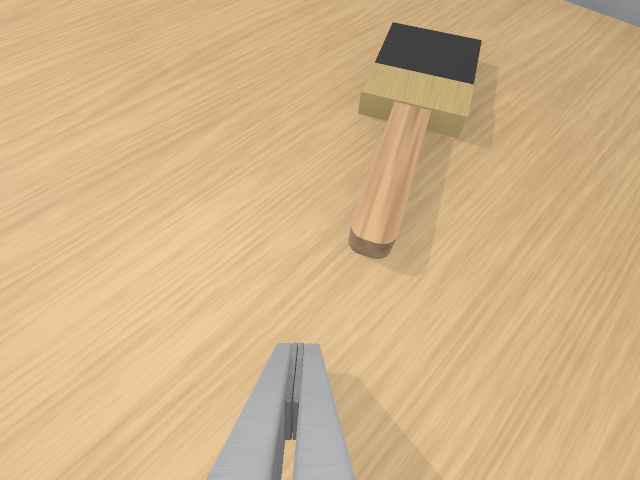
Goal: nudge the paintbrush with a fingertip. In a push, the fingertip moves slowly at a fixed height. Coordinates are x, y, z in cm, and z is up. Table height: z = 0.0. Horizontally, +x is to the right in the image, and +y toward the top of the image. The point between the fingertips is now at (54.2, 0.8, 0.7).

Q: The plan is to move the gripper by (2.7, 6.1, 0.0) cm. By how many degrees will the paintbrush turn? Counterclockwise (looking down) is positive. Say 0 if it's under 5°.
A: 0
